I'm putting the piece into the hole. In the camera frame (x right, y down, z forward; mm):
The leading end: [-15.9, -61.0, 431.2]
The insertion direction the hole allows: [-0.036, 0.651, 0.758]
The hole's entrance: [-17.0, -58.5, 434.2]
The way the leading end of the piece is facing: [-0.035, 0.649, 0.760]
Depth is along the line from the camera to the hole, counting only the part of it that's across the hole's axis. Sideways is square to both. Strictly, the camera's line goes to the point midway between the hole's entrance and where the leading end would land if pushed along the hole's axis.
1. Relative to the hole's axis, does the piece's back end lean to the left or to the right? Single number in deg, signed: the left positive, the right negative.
0
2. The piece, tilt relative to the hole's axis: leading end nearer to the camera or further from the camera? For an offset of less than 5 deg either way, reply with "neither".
neither
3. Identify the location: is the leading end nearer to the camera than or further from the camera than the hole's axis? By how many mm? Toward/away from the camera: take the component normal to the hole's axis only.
0.1 mm nearer
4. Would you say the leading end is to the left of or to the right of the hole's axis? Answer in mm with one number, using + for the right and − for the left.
1.0
